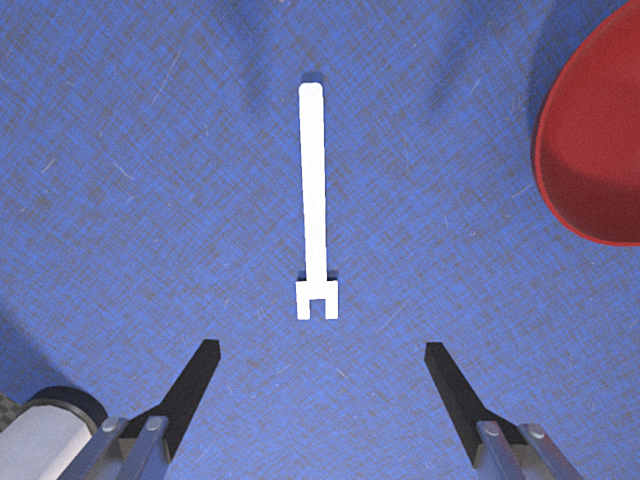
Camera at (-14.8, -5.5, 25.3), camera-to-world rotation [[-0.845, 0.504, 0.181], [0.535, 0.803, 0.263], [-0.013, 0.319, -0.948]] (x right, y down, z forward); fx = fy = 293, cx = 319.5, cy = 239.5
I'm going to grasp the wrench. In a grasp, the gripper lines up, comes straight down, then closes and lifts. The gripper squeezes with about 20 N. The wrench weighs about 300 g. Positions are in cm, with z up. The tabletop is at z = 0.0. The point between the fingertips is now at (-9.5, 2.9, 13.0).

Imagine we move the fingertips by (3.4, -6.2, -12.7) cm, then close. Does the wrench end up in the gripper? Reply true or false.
false

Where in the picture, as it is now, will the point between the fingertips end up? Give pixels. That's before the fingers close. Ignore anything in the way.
(252, 219)

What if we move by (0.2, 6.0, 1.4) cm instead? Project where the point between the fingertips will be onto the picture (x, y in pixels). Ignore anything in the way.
(381, 452)

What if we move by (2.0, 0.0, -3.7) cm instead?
(295, 324)

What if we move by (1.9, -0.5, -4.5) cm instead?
(293, 311)

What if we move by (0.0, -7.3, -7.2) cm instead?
(264, 200)

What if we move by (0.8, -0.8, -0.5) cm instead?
(301, 338)

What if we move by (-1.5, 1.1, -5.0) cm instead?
(351, 301)

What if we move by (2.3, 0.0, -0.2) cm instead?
(284, 367)

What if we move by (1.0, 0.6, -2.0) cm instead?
(312, 341)
